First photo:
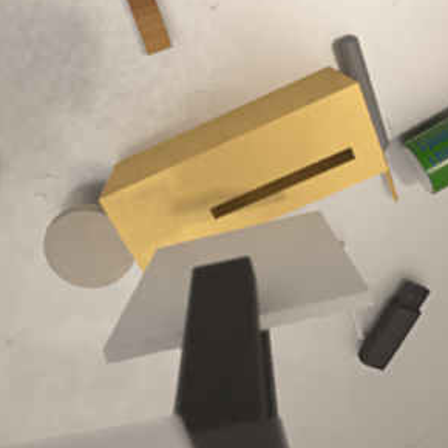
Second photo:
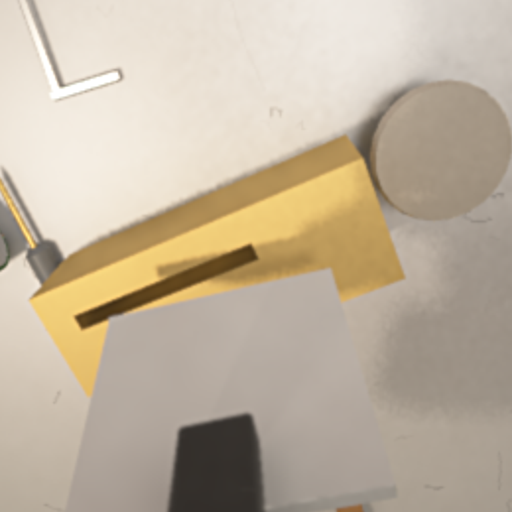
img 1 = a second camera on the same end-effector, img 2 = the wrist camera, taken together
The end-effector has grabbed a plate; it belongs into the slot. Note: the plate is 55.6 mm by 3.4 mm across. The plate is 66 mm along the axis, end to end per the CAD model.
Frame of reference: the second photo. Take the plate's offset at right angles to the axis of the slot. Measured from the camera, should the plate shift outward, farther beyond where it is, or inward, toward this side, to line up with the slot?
Outward

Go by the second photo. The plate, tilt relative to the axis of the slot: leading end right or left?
Left

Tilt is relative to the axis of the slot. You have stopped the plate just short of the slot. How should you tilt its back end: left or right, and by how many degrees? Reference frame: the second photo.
Left, 8°

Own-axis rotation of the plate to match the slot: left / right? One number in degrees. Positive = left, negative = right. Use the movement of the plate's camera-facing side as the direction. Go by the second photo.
10

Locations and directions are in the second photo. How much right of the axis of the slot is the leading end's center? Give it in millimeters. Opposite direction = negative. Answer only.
15

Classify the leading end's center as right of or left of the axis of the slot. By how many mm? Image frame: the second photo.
15 mm right

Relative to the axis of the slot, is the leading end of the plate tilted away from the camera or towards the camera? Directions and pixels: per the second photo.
Towards

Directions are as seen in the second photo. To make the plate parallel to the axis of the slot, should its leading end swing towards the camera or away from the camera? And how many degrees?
9° away
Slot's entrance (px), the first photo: (281, 184)
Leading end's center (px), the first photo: (238, 233)
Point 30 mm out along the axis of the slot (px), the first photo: (296, 218)
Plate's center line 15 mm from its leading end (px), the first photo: (237, 248)
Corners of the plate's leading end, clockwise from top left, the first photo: (156, 248), (319, 209), (321, 219), (159, 257)
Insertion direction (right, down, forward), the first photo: [-0.06, -0.37, 0.93]
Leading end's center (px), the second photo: (219, 298)
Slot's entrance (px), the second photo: (163, 288)
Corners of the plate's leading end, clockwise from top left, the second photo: (109, 316), (330, 267), (332, 279), (114, 327)
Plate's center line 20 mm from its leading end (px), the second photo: (220, 348)
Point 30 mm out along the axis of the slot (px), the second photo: (144, 334)
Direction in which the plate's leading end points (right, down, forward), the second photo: [-0.02, -0.58, 0.82]
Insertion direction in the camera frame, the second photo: [0.06, -0.42, 0.91]
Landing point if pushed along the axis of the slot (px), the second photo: (225, 264)
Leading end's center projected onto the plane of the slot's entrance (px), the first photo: (233, 204)

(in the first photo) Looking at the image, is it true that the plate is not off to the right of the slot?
Yes

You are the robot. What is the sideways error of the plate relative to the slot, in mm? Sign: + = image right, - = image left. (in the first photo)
-19 mm

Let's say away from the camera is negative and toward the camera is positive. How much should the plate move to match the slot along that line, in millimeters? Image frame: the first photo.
+2 mm

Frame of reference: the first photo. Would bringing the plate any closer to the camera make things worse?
No
